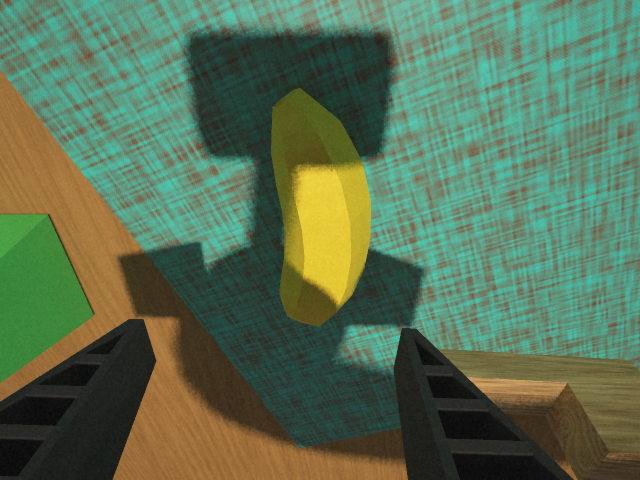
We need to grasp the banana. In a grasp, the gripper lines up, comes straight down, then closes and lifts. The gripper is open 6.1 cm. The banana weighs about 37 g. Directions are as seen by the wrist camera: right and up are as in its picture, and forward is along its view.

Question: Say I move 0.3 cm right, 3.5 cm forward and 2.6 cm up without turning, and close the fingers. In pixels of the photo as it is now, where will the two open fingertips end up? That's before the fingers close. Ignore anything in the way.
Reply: (205, 237) and (385, 243)

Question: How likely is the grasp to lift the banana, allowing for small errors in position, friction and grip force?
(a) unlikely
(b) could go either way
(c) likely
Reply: b

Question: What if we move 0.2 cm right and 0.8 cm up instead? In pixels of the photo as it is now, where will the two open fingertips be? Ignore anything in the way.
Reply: (157, 306) and (404, 315)

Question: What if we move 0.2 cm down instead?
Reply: (150, 350) and (397, 358)

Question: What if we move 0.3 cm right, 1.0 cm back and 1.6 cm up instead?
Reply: (144, 278) and (421, 288)

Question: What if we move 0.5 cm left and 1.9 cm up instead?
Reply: (131, 265) and (378, 274)

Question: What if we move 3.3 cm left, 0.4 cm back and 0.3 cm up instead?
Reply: (2, 332) and (260, 341)

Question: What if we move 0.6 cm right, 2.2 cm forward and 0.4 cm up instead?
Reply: (200, 308) and (401, 315)

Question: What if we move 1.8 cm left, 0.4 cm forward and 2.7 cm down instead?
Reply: (85, 444) and (323, 451)
